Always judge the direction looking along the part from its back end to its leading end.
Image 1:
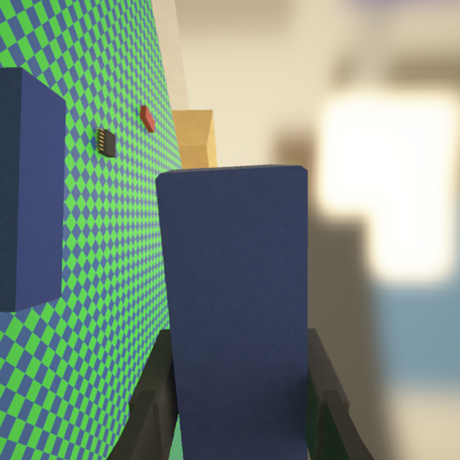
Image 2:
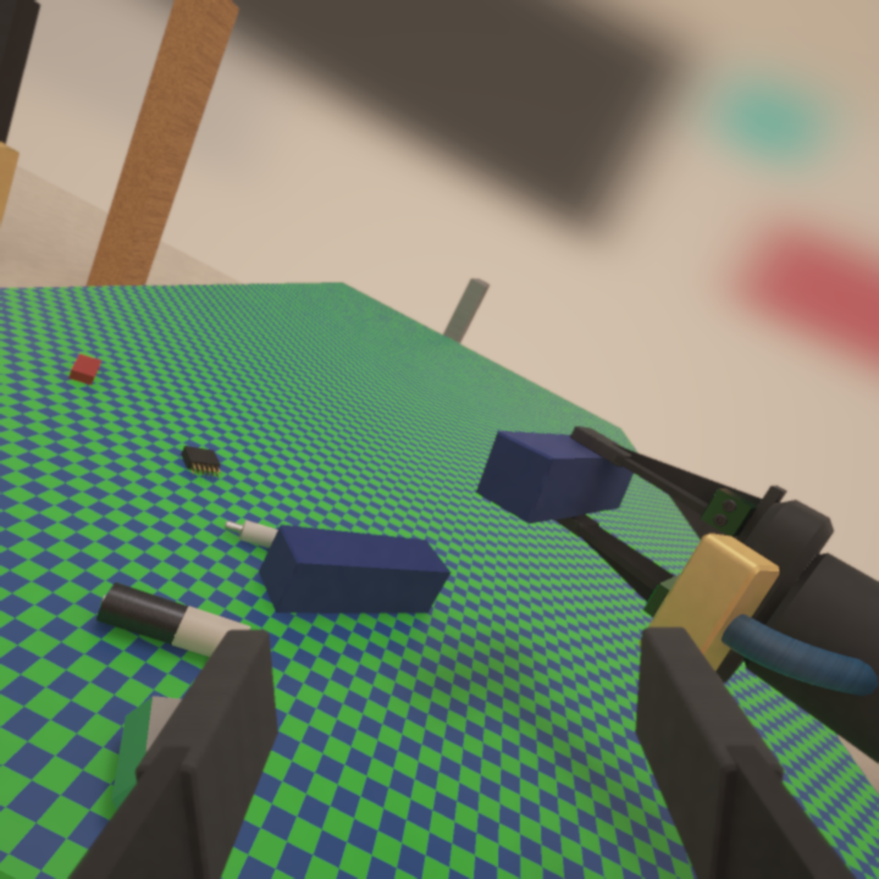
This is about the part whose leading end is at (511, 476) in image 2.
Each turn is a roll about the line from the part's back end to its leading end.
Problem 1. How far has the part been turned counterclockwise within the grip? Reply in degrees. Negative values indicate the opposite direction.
-6
